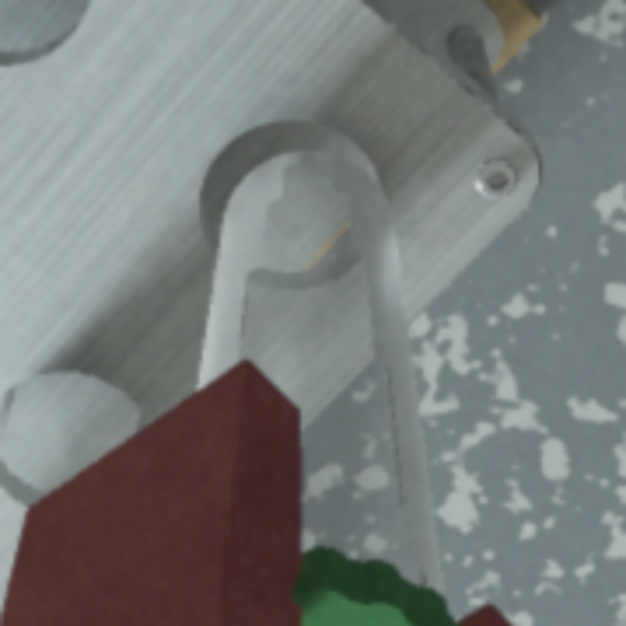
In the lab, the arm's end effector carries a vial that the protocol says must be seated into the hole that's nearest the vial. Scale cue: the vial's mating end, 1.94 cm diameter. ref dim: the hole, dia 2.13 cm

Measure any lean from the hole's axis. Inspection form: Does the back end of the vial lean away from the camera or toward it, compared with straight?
The back end leans 7° toward the camera.
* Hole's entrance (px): (290, 207)
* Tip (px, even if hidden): (308, 232)
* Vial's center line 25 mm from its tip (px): (307, 304)
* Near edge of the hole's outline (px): (290, 120)
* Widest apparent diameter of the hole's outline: 184 px
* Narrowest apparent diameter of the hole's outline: 169 px
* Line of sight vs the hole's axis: 23°
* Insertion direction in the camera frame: [0.06, -0.50, 0.87]
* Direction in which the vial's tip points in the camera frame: [0.07, -0.39, 0.92]
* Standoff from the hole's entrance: 6 mm
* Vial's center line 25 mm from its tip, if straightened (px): (309, 330)
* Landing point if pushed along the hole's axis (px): (308, 211)
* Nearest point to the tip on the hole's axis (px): (290, 228)
